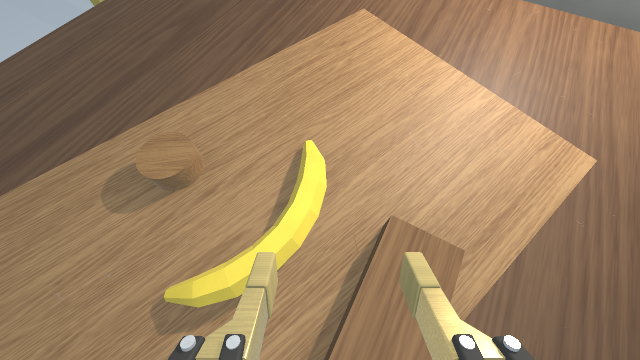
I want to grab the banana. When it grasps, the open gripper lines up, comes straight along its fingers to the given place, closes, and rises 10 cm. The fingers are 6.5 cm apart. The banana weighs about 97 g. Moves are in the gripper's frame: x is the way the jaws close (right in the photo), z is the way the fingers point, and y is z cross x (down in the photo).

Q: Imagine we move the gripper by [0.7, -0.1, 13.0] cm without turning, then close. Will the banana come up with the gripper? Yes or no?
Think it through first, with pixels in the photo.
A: Open fingertips: [304, 173] and [369, 173]
Their height above the table: 1.3 cm
Way in: a finger hits the banana at [294, 198].
Answer: No

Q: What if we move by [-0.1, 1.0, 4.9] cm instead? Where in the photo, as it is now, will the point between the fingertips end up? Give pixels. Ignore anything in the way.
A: [332, 228]

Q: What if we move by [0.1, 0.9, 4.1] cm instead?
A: [336, 234]

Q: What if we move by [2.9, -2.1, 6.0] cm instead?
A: [374, 184]

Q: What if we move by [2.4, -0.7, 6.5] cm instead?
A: [364, 198]
